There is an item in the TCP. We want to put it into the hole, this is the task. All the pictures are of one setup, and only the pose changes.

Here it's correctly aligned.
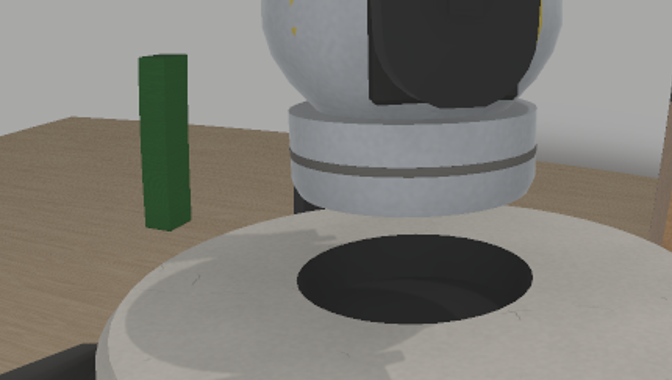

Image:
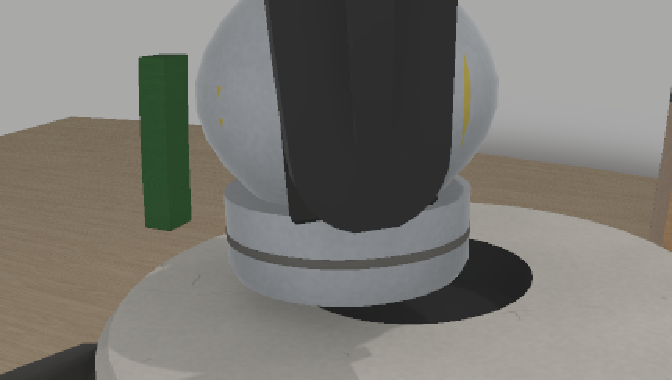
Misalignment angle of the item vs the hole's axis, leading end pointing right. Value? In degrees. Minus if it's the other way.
-2
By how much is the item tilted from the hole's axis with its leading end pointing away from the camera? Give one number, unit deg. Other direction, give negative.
-1
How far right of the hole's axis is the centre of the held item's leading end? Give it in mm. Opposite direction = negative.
-8.2

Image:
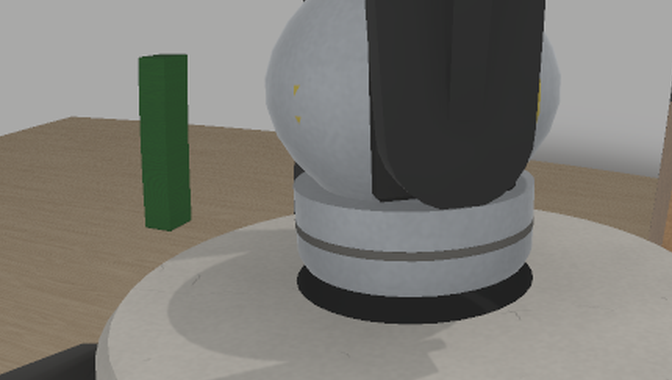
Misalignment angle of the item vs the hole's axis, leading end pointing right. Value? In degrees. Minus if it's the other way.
0
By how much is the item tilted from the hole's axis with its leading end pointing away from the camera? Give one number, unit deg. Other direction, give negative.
0
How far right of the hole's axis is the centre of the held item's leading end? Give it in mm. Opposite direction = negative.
0.1

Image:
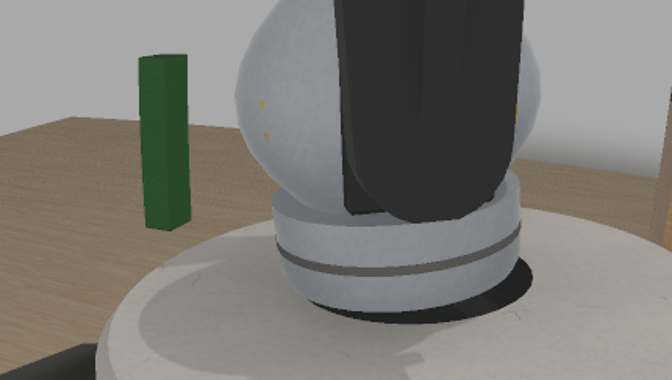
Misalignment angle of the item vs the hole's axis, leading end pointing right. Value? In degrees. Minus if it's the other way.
3
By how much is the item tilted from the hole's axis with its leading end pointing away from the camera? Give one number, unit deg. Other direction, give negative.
1
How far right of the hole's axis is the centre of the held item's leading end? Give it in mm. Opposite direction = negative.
-1.7

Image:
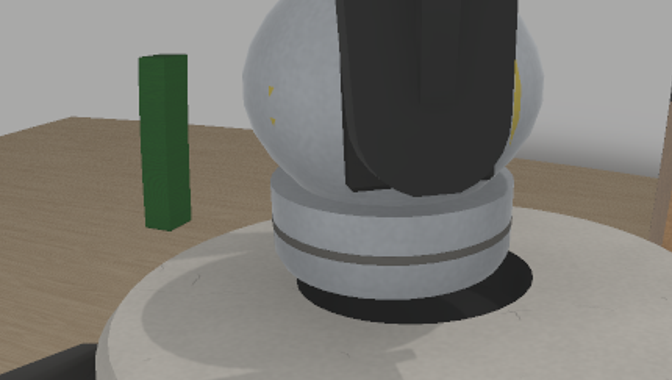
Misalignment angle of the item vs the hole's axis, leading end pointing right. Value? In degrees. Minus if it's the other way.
-1
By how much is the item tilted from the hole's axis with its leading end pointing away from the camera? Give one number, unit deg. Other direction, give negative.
4
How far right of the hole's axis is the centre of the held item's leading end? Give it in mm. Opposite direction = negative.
-2.8

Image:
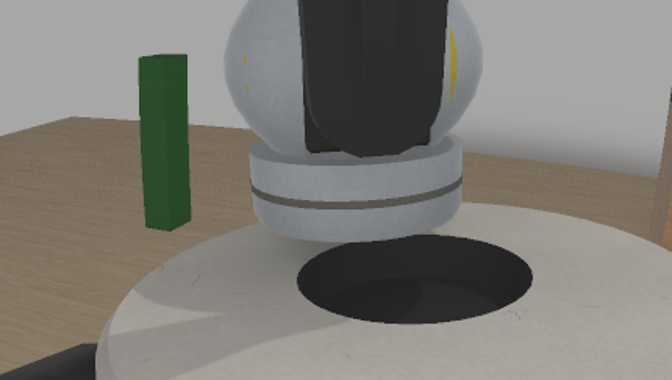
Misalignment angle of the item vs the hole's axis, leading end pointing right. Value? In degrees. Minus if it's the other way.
0
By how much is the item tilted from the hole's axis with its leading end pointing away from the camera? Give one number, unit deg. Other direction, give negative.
0
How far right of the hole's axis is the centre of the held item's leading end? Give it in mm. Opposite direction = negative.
-7.4

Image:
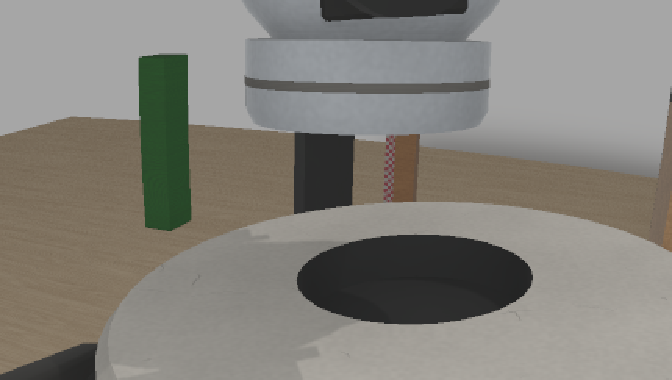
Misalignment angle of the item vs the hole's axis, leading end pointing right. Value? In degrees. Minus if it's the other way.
-2
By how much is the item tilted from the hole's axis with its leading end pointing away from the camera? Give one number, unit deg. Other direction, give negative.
-1
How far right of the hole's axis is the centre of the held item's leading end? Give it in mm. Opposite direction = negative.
-5.6

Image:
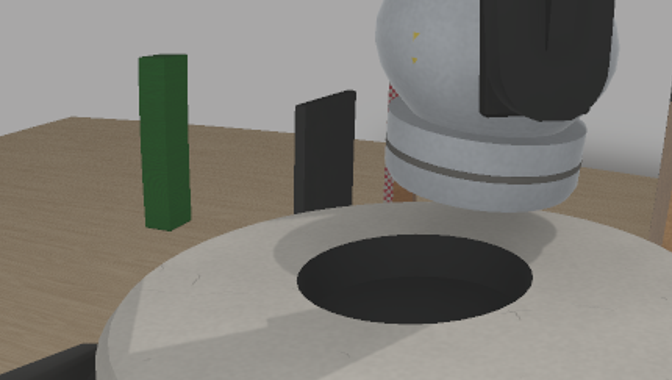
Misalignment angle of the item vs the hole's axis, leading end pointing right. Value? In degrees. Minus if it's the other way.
-6
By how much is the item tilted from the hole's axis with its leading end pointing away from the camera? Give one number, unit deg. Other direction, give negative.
7
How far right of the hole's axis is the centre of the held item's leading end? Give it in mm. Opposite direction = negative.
9.1
